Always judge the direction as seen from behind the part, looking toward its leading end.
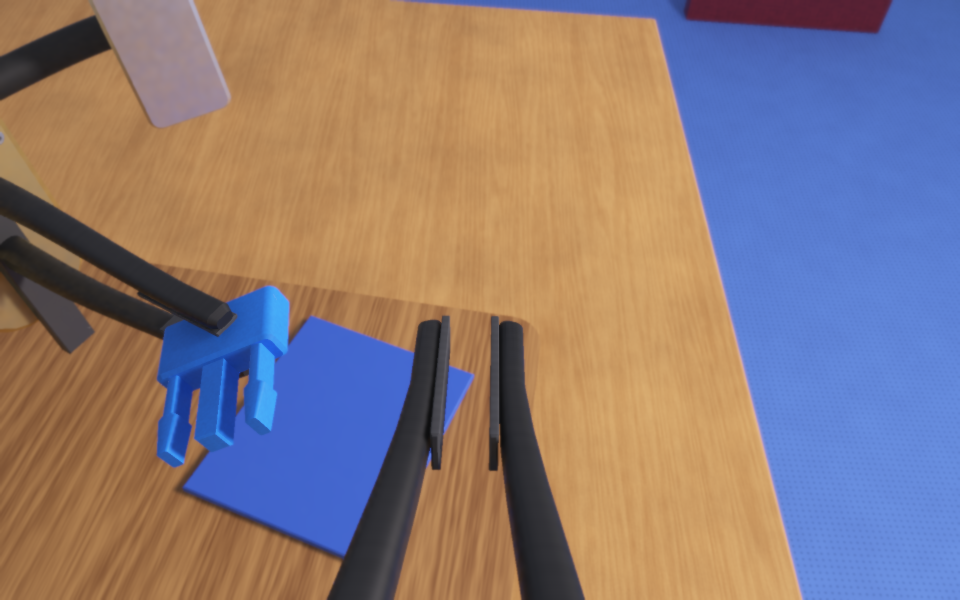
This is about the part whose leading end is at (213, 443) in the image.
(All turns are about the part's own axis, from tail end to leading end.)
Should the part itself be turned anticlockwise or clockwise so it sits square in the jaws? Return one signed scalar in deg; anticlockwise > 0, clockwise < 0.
15
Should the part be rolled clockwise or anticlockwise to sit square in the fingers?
Anticlockwise
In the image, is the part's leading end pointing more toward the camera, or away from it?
Toward
